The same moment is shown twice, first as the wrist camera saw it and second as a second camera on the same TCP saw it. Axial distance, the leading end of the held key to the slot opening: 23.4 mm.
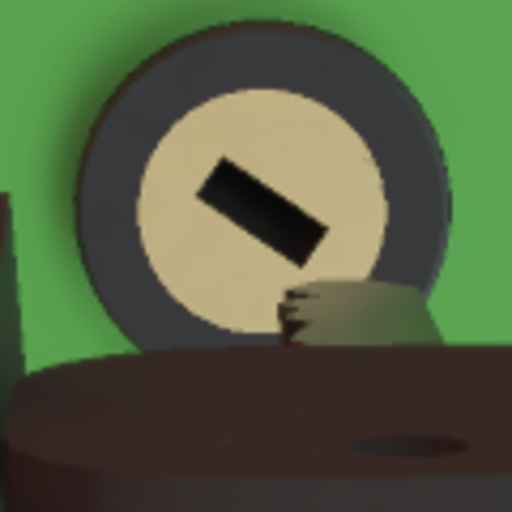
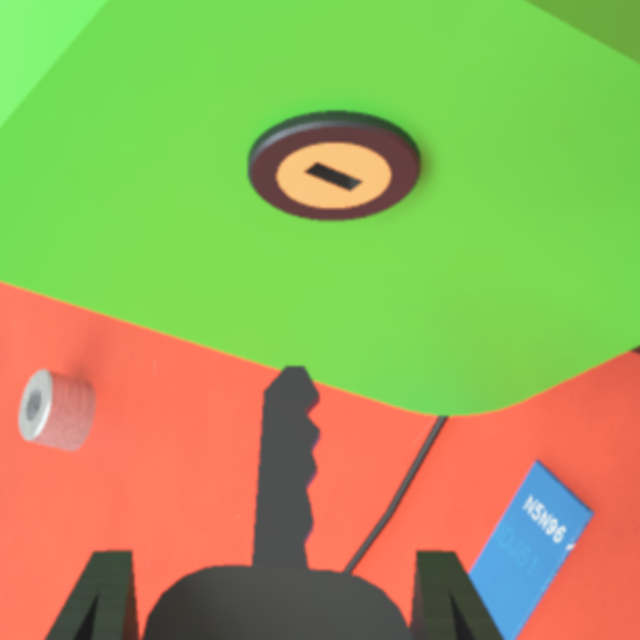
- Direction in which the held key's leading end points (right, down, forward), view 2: [0.06, -0.96, 0.26]
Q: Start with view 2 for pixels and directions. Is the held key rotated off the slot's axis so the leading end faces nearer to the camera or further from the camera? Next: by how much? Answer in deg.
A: Nearer, 1°
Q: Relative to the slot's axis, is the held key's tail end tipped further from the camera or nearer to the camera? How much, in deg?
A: Further, 1°
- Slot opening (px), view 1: (262, 212)
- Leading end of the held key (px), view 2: (295, 370)
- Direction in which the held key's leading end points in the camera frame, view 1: [-0.06, -0.15, 0.99]
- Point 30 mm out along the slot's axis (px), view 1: (246, 317)
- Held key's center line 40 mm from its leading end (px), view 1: (401, 478)
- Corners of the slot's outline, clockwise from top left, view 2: (302, 172), (316, 160), (364, 181), (350, 191)
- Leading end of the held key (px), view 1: (342, 305)
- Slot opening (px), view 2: (333, 176)
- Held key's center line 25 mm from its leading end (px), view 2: (280, 603)
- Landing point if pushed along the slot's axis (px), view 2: (296, 172)
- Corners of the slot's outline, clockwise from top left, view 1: (222, 154), (330, 228), (301, 269), (193, 196)
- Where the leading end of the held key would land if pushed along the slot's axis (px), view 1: (343, 224)
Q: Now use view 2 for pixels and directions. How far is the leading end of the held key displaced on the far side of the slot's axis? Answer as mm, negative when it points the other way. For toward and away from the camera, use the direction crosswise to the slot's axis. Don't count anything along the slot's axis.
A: -1
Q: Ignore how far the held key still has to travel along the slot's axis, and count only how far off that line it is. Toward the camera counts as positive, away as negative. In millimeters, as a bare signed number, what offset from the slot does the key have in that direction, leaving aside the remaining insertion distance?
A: 1
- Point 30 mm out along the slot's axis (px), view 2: (334, 431)
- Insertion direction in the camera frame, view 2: [0.01, -0.96, 0.29]
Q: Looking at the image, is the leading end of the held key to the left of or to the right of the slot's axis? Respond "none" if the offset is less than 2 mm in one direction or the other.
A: Left
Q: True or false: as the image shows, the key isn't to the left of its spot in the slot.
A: False
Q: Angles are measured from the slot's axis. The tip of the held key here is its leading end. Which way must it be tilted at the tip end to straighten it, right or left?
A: left
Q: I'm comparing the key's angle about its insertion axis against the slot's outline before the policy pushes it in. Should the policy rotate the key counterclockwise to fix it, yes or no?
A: No.
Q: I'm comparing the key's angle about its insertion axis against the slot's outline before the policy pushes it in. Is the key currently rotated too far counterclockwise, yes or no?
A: Yes.
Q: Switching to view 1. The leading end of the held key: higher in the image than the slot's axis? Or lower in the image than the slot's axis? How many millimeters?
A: Lower, 1 mm
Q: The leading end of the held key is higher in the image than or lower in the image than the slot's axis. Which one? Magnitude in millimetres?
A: Lower, 1 mm
